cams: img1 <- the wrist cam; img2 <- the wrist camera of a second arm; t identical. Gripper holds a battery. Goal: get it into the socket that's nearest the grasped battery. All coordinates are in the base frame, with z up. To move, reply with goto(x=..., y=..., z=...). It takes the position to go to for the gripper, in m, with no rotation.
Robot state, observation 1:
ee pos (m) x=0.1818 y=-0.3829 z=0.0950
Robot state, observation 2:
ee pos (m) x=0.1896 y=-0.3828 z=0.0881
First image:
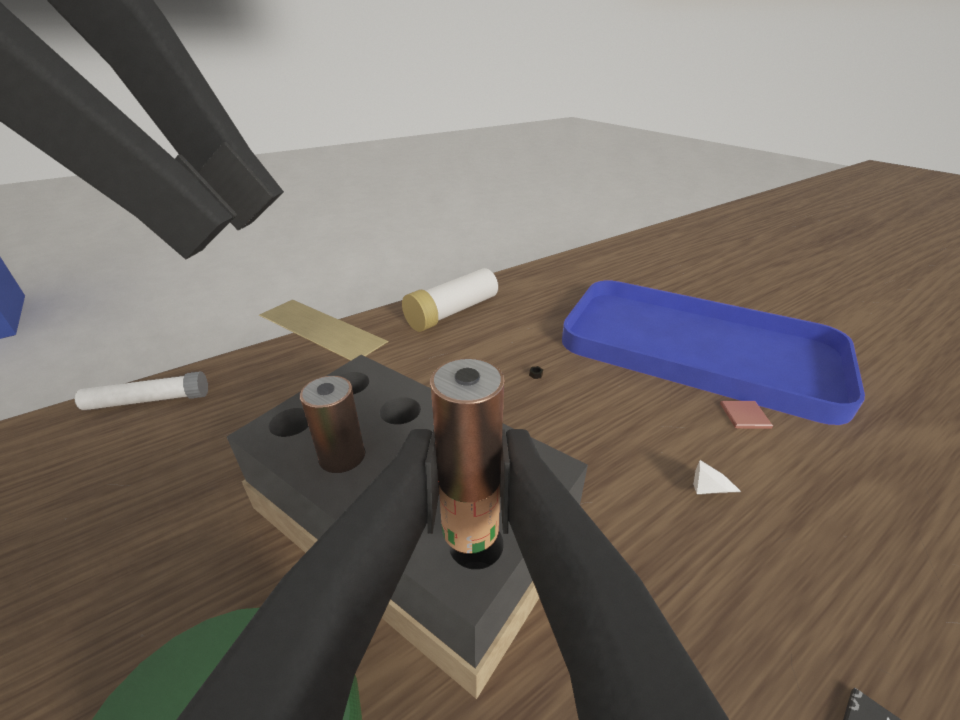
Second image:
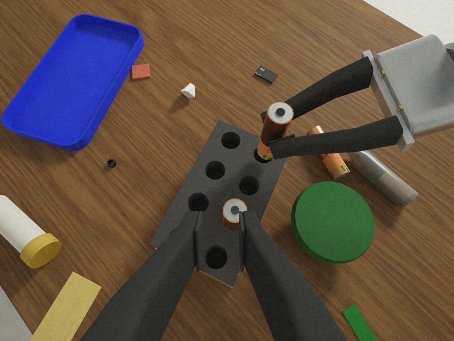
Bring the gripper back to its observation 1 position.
goto(x=0.1818, y=-0.3829, z=0.0950)
